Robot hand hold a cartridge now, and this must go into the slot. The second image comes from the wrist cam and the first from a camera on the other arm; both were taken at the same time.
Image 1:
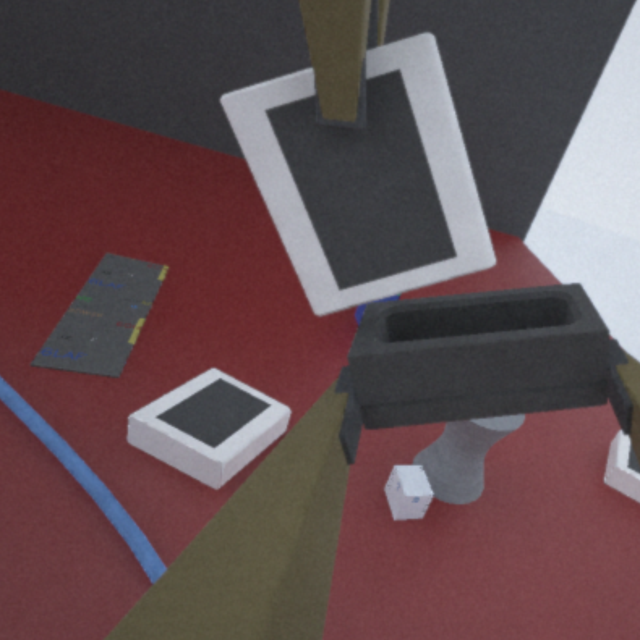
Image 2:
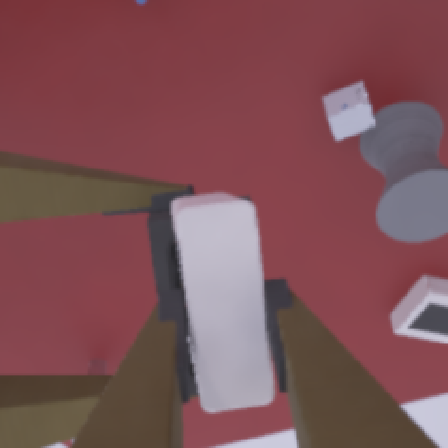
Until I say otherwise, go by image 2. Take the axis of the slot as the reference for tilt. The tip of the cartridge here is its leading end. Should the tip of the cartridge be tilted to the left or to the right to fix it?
The tip should be tilted to the right.

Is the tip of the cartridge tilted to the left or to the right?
The tip is tilted to the left.

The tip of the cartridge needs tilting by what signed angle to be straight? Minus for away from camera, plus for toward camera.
+11°

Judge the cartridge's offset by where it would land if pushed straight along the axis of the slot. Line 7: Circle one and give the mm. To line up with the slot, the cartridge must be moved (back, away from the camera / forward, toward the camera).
Back, away from the camera, 17.5 mm

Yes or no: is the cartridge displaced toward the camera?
Yes

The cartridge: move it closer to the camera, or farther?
Farther
